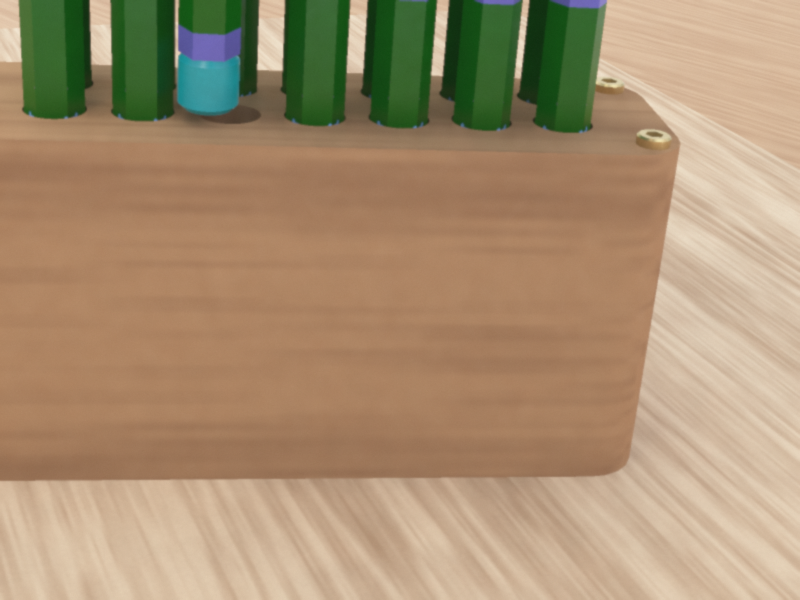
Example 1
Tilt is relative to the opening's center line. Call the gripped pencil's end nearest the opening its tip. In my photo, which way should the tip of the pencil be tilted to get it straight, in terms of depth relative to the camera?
Toward the camera

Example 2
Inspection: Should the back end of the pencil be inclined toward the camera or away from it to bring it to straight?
The back end should be inclined 2° away from the camera.

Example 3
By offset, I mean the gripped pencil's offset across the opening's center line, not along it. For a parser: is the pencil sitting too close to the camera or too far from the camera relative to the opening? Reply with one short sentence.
It is too close to the camera.

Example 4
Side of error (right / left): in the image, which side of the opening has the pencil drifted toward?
Left

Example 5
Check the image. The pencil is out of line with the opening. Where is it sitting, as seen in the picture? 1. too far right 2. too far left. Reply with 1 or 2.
2
